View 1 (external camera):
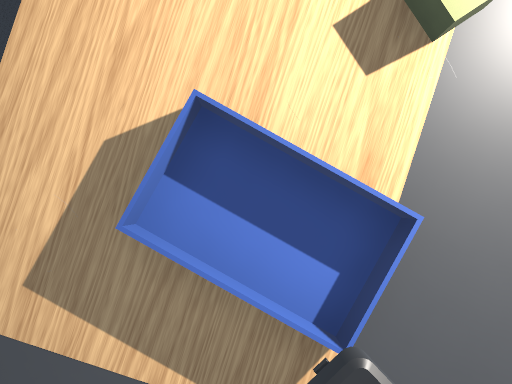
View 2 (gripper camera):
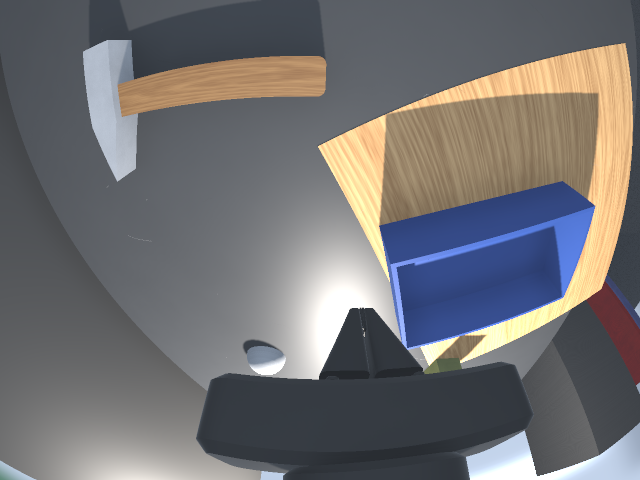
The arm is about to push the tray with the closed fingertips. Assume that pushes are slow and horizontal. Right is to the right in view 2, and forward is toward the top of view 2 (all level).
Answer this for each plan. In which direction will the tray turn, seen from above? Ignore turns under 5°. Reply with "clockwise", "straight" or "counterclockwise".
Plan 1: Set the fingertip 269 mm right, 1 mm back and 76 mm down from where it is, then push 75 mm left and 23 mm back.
straight
